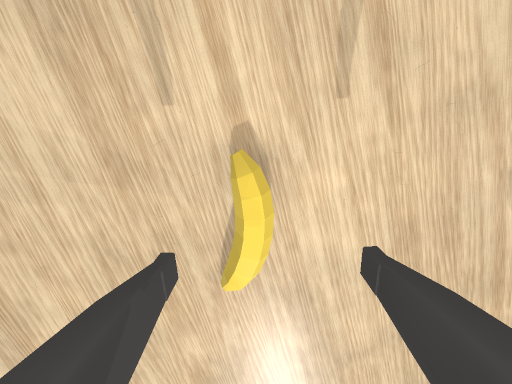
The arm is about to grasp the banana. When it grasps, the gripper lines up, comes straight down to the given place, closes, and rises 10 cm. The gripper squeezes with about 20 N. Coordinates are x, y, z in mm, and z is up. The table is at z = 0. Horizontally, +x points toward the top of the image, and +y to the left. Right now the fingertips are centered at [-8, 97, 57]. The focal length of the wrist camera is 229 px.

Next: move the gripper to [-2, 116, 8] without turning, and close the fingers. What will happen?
It's held firmly, and lifts cleanly.

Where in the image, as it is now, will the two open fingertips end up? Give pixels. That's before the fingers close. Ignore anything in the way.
[172, 220] and [307, 215]

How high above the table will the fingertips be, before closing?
8 mm

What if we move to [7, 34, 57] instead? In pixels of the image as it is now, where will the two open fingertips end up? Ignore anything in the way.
[287, 241] and [480, 235]

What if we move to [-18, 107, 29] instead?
[176, 253] and [325, 248]

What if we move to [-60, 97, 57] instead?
[184, 337] and [350, 333]

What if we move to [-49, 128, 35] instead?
[148, 297] and [294, 293]
